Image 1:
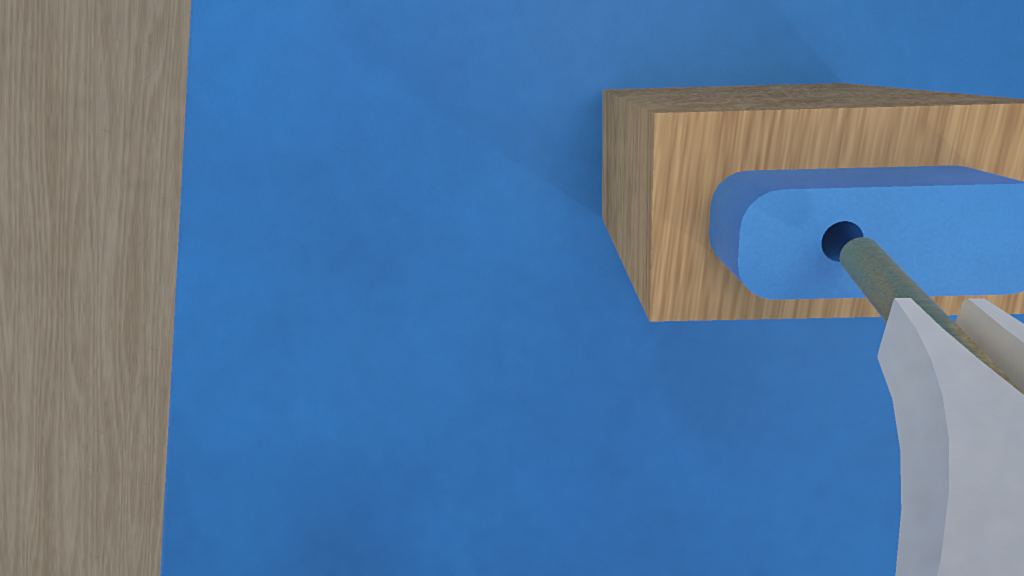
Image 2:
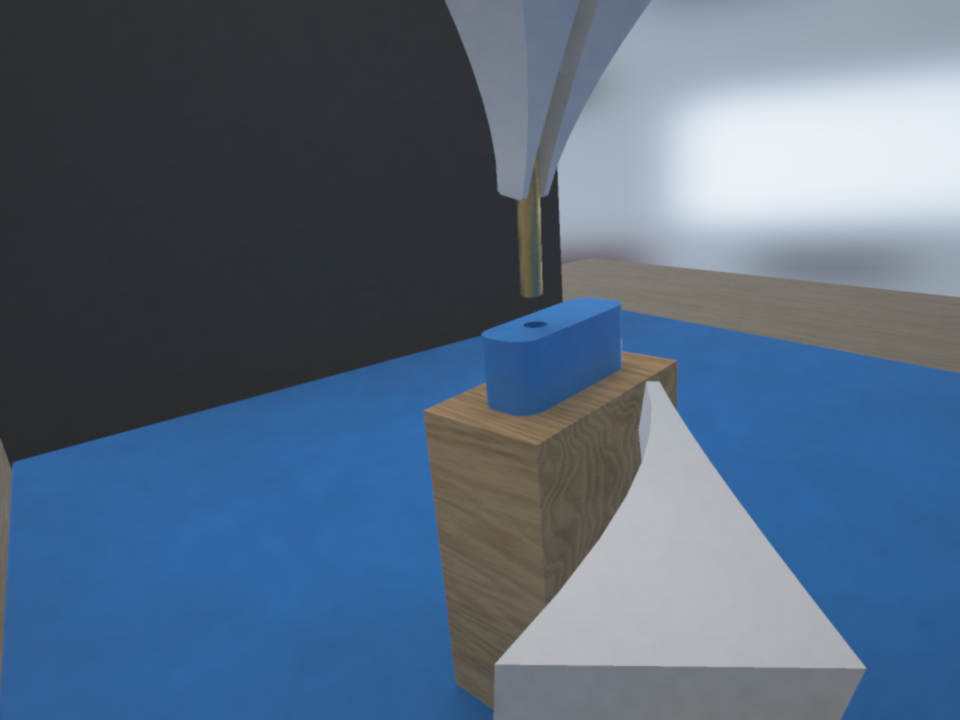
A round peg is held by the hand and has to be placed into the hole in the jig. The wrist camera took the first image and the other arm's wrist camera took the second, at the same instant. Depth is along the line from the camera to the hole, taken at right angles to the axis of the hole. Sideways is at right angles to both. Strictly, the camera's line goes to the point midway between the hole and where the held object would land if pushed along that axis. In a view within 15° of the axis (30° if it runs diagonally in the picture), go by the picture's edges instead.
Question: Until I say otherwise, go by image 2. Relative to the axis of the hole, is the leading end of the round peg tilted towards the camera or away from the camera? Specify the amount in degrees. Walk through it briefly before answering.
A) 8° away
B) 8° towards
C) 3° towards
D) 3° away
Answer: If it were straight, the round peg would be seen about 78° from end-on
It's seen about 70° from end-on
Its tail end leans 78 - 70 = 8° towards the camera, so its leading end points away from the camera
=> A
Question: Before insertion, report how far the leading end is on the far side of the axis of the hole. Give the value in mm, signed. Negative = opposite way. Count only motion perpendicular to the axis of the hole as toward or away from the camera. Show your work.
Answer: Image 2: leading end at (531, 293), hole at (535, 324)
Image 1: leading end at (860, 255), hole at (842, 241)
Let g be the gap along the axis, d the offset away from image 2's camera, and s the offset to the right in image 2
s ≈ -0.7 mm
In image 2 it looks 10.3 mm out along the axis: 0.97 g + 0.26 d = 10.3
In image 1 it looks 0.6 mm across the axis (down is positive): -0.94 d + 0.34 s = 0.6
Solving: g = 10.9 mm, d = -0.9 mm
=> -0.9
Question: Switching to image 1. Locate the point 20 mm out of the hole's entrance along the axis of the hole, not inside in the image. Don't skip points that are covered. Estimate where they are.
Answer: (889, 269)
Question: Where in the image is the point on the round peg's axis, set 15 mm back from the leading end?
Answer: (888, 288)
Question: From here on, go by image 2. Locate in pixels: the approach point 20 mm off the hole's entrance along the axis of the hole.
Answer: (532, 265)
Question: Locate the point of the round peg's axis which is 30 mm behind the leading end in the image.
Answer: (528, 202)
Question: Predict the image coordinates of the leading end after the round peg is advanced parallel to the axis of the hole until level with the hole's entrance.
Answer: (533, 325)
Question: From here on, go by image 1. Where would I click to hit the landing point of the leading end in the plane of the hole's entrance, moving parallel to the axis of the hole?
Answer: (837, 241)
